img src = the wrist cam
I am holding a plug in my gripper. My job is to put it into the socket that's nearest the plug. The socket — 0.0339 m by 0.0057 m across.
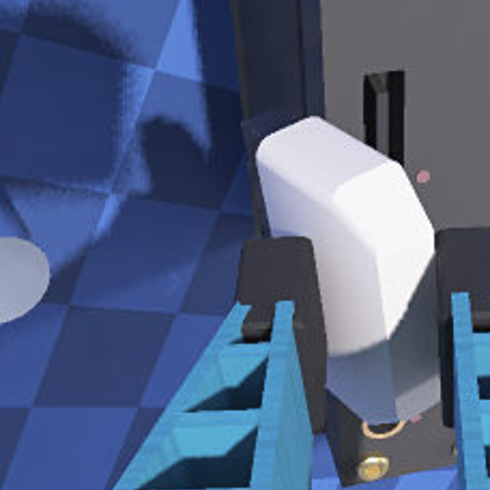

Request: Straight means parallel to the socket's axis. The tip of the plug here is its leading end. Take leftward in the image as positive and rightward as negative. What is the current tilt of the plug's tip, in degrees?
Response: 23°
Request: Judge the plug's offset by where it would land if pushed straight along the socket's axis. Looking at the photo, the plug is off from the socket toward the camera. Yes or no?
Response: Yes
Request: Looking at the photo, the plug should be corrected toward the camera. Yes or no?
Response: No
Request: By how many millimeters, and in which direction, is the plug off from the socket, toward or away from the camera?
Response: 5.6 mm toward the camera
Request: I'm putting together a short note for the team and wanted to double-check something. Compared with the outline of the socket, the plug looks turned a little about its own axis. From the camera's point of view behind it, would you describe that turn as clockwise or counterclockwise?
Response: Counterclockwise
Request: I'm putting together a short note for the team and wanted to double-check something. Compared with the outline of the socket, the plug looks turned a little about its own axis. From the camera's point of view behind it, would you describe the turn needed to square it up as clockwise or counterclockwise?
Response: Clockwise
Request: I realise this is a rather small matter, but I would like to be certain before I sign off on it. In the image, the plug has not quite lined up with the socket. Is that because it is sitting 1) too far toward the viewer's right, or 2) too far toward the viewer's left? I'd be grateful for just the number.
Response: 2
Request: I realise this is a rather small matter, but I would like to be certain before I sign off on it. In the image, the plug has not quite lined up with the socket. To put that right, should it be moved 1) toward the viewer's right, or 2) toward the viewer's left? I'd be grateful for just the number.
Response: 1
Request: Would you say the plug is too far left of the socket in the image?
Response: Yes
